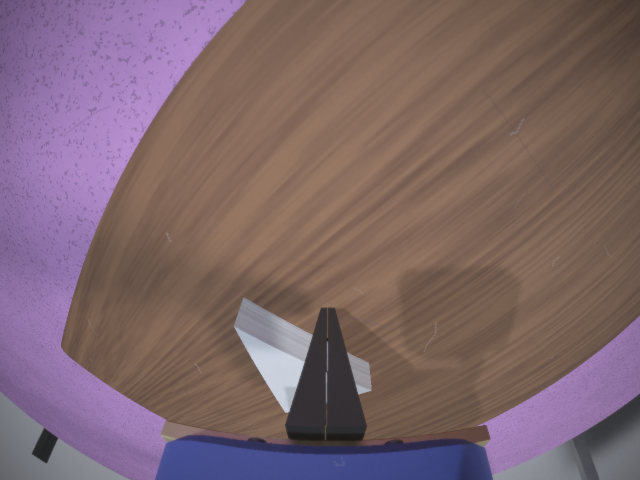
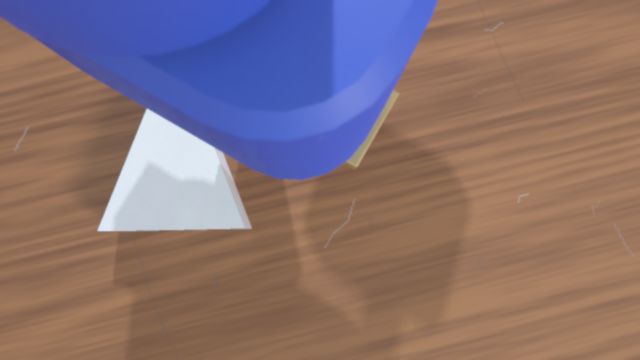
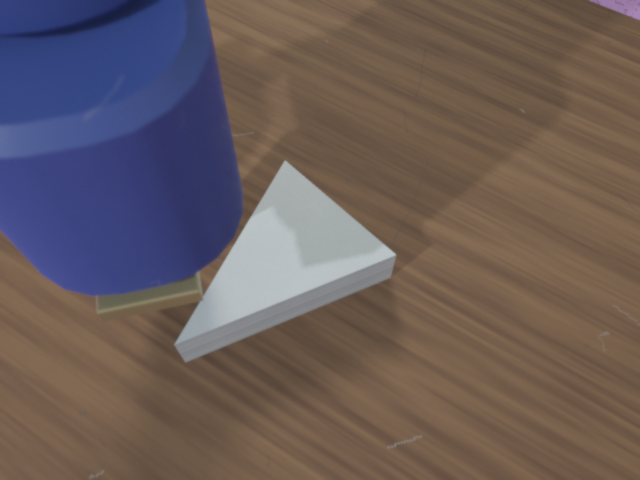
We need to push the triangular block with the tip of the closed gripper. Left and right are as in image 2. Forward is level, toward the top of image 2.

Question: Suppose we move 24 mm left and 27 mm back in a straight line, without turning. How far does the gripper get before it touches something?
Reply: About 12 mm
